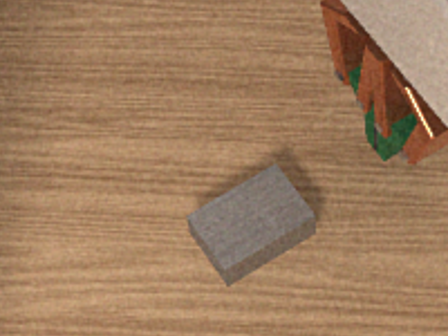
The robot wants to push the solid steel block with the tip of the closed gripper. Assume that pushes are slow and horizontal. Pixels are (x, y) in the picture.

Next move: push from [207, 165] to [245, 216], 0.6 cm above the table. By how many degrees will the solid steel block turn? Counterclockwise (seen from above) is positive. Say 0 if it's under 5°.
0

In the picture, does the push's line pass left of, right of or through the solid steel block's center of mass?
Through it

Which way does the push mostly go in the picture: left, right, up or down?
down
